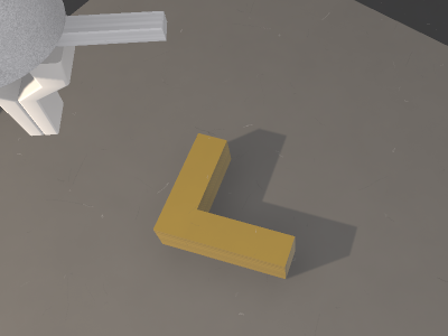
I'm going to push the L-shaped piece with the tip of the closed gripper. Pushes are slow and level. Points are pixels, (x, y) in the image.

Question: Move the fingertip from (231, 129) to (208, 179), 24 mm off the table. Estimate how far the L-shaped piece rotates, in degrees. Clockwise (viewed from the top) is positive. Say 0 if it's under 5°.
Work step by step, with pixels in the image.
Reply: In the image, it goes mostly down.
The center of mass is at (216, 215). Projected to the push's height, it's at (214, 210).
The push's line passes left of the center of mass.
Pushing down, left of the center of mass, turns it counterclockwise.
Answer: -12
